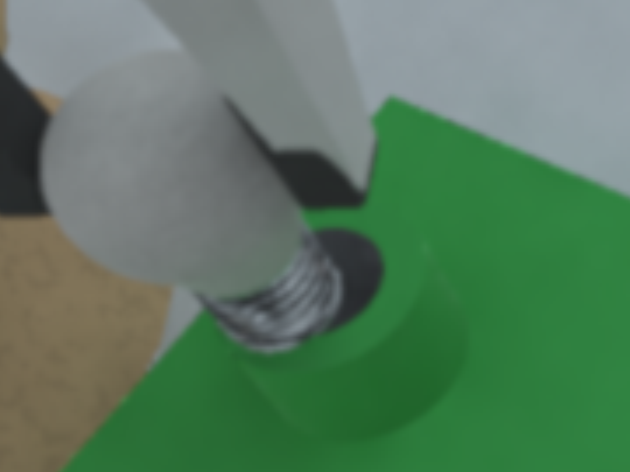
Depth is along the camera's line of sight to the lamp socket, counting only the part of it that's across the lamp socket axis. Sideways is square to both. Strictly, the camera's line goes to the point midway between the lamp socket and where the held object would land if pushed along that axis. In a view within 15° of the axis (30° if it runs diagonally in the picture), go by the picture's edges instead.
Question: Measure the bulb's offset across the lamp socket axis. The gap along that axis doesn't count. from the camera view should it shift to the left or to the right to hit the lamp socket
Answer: to the right

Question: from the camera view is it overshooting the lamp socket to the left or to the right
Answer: to the left

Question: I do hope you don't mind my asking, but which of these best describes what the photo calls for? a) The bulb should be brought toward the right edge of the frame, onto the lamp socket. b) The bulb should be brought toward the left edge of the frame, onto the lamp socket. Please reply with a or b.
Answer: a

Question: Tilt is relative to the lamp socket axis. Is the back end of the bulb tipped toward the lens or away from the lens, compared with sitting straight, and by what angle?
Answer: Toward the lens, 3.2°

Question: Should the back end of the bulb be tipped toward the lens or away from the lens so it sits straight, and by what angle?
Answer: Away from the lens, 3.2°

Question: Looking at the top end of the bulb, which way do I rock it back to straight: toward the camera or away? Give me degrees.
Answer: Away from the camera, 3.2°

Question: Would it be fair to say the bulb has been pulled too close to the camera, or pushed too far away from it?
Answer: pulled
